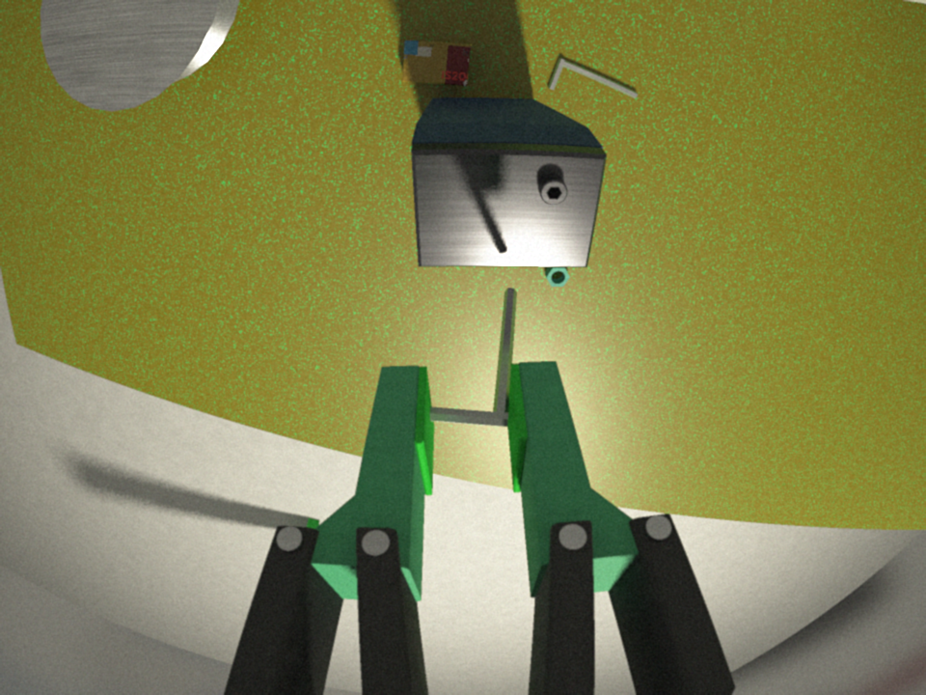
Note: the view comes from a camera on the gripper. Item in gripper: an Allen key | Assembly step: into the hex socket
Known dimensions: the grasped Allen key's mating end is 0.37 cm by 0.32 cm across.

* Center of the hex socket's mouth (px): (554, 193)
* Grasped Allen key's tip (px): (510, 291)
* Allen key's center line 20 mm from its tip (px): (507, 339)
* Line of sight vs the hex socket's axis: 28°
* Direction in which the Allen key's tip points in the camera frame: [0.12, -0.71, 0.69]
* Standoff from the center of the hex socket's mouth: 5.7 mm
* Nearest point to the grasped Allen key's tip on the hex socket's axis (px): (557, 202)
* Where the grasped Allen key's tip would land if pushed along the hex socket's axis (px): (509, 280)
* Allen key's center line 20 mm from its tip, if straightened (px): (517, 338)
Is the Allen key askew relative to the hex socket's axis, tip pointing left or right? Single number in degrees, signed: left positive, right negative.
-8
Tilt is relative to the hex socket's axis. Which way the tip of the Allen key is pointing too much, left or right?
It points too much to the right.
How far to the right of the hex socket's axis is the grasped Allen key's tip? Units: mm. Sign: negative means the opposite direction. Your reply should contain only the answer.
-18.7
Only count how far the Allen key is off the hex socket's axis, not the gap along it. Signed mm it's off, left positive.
18.7 mm
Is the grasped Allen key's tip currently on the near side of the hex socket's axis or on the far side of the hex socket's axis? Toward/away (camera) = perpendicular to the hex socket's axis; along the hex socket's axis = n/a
Far side
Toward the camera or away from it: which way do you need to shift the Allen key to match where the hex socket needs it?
Toward
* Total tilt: 8°
